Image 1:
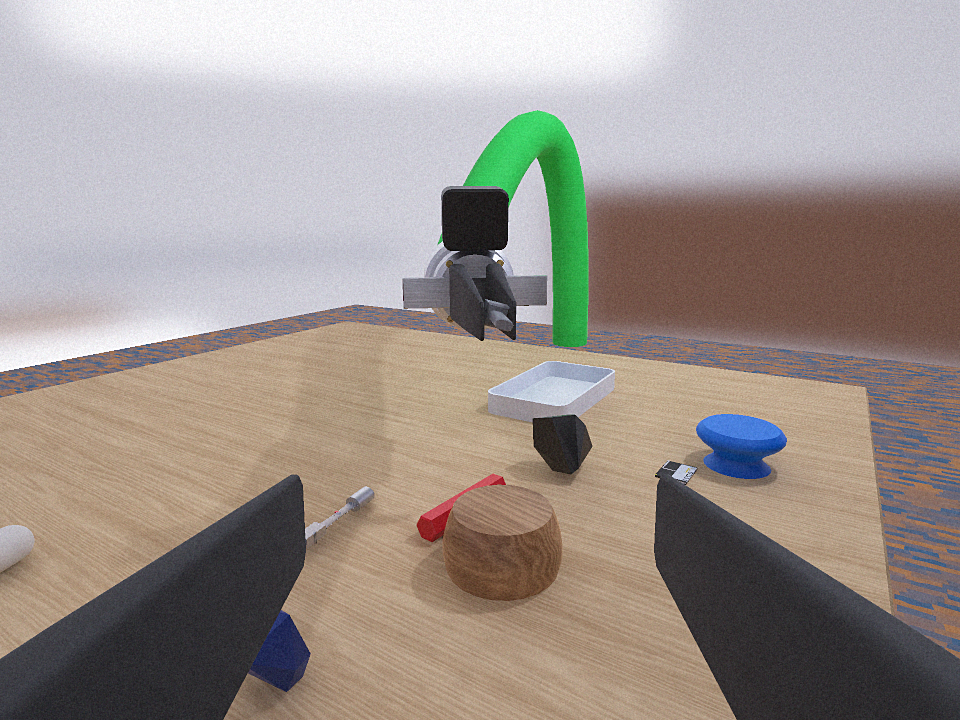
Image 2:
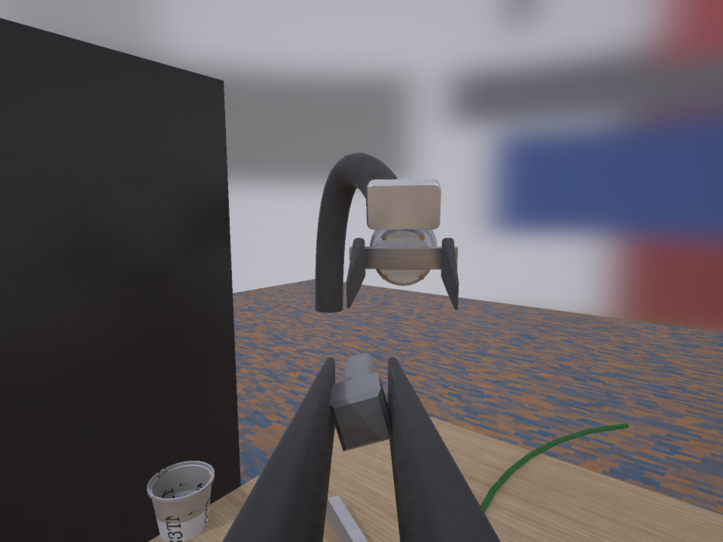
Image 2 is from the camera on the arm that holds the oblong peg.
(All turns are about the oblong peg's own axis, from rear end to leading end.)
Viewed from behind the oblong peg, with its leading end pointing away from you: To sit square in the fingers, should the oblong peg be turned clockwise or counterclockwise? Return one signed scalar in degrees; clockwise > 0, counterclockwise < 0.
16

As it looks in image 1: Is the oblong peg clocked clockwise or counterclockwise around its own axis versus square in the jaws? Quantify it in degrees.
16° clockwise

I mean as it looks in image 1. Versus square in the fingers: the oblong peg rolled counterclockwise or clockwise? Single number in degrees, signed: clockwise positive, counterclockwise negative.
16
